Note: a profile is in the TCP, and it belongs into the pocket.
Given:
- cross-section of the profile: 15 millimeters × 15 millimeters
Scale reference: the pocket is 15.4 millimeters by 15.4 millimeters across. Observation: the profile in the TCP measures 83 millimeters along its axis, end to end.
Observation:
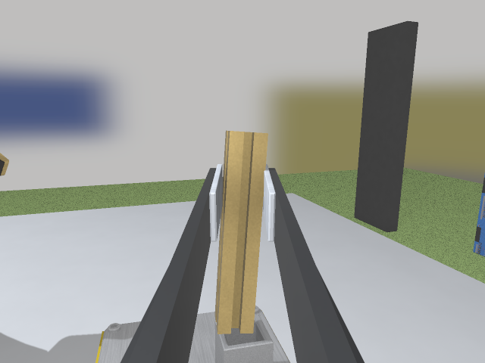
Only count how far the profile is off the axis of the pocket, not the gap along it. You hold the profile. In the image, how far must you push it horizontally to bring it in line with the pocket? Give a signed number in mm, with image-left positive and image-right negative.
-4.3 mm
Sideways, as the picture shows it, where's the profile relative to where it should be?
Too far left
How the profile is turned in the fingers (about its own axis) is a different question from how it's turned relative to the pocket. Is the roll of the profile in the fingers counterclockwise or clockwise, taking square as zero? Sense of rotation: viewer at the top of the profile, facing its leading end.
Counterclockwise
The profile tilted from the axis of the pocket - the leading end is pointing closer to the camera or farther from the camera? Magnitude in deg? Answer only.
4° closer
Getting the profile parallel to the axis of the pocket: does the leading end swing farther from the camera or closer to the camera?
Farther
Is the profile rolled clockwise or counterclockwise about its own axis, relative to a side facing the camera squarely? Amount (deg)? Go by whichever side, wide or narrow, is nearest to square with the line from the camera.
9° counterclockwise
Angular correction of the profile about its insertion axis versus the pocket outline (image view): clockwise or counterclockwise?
counterclockwise
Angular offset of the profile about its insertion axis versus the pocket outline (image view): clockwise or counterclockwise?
clockwise
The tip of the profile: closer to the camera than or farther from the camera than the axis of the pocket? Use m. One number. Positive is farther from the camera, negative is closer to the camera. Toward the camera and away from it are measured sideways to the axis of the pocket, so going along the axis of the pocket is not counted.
-0.0010
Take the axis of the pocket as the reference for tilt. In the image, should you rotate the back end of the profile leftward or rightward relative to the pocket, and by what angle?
Leftward, 3°
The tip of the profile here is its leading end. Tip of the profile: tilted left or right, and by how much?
Left by 3°
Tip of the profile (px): (233, 324)
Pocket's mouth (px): (242, 330)
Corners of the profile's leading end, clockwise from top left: (214, 315), (247, 315), (253, 333), (217, 334)
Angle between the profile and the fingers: 98°
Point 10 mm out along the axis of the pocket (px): (243, 310)
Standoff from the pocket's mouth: 0.0039 m
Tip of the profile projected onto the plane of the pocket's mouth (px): (233, 332)
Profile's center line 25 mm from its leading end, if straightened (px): (233, 271)
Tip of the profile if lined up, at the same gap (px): (242, 322)
